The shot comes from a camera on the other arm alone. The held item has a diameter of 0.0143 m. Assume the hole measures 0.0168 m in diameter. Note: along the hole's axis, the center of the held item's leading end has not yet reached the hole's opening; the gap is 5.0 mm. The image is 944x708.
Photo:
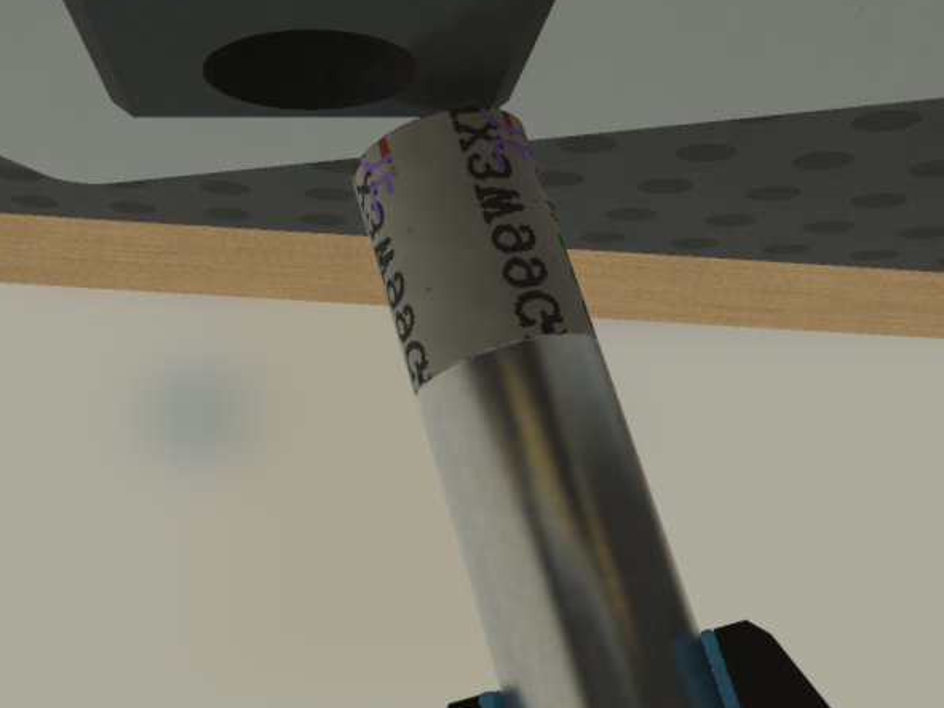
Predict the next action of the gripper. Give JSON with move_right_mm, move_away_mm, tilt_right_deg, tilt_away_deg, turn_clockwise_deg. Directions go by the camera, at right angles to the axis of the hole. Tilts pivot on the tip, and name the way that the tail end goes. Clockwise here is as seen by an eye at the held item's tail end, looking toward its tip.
{"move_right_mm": -9.8, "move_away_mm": -5.1, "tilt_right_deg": -14, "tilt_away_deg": 11, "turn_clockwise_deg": 0}
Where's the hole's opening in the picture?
(311, 73)
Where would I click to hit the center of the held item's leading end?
(436, 153)
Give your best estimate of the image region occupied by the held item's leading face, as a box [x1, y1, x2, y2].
[352, 103, 522, 198]
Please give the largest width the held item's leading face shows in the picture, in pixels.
178
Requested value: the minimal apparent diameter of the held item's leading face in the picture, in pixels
80
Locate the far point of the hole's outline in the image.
(317, 109)
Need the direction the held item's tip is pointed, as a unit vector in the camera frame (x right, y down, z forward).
[-0.25, -0.91, 0.34]
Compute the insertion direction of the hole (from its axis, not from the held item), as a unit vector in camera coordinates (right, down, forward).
[-0.01, -0.99, 0.16]
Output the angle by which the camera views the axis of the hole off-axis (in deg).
69
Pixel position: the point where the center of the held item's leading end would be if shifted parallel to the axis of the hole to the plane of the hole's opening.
(435, 93)
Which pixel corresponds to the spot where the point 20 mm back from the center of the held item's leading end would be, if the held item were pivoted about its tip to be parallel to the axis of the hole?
(442, 400)
